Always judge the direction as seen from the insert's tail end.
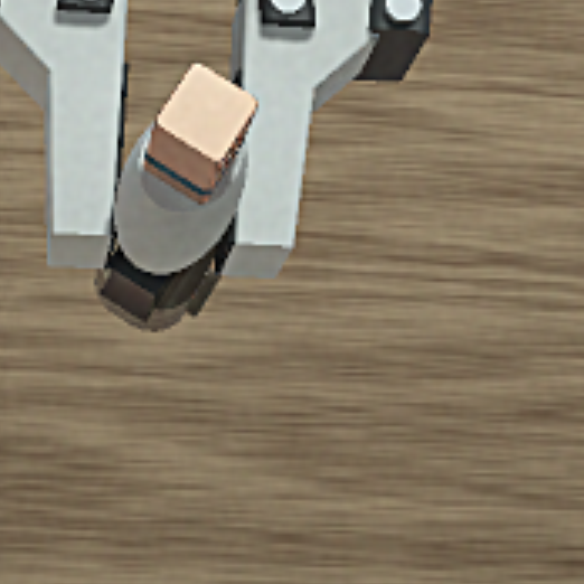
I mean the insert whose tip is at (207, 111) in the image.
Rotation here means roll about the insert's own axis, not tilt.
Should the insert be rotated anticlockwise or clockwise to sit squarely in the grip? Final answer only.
Clockwise
